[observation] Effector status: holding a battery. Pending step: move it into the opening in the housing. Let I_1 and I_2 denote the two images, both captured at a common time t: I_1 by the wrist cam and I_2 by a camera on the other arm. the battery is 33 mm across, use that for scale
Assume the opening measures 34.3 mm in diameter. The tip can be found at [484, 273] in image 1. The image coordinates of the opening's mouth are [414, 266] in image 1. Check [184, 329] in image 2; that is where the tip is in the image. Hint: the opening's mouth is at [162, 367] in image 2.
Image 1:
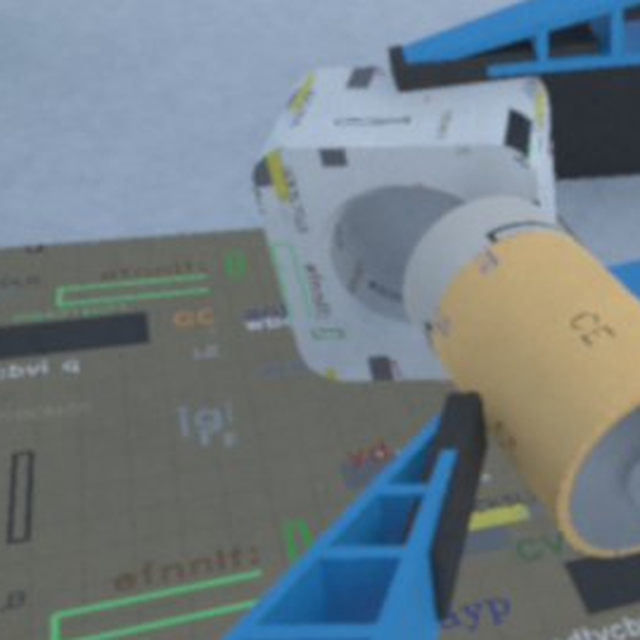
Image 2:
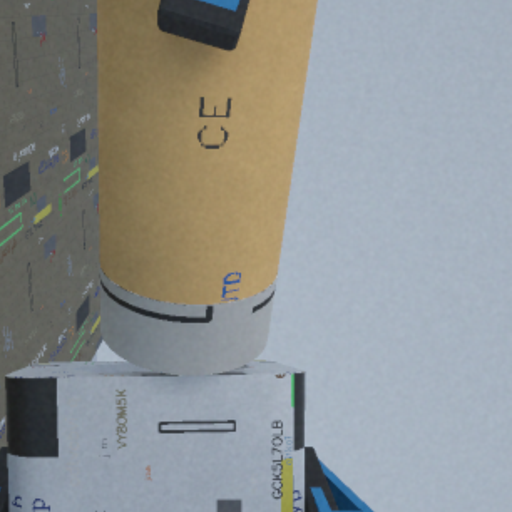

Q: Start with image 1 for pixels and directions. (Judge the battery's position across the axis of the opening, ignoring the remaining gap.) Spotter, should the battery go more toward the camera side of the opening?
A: No

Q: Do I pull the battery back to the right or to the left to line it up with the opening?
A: left

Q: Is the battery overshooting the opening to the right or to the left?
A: right

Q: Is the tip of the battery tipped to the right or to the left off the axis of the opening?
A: Left

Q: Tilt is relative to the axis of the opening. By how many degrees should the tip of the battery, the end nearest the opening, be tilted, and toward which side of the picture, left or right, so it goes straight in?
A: 28° to the right

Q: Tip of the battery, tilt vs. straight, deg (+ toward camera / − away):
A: -12°

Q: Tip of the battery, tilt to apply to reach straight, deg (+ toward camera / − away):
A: 12°
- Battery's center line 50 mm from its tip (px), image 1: [619, 428]
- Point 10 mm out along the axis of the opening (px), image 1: [406, 297]
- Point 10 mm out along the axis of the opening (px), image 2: [161, 321]
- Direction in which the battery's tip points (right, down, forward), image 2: [-0.05, 0.82, 0.57]
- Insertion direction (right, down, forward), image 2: [0.01, 1.00, 0.08]
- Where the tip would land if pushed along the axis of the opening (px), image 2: [184, 371]
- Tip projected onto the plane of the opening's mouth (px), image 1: [489, 248]

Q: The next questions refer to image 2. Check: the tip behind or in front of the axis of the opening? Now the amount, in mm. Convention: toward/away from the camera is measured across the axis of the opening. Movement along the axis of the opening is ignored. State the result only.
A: In front, 15 mm

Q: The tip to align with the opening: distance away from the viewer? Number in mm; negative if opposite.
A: 15

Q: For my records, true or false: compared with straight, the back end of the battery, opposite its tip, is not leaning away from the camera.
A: True

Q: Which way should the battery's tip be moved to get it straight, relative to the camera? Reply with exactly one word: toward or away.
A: toward
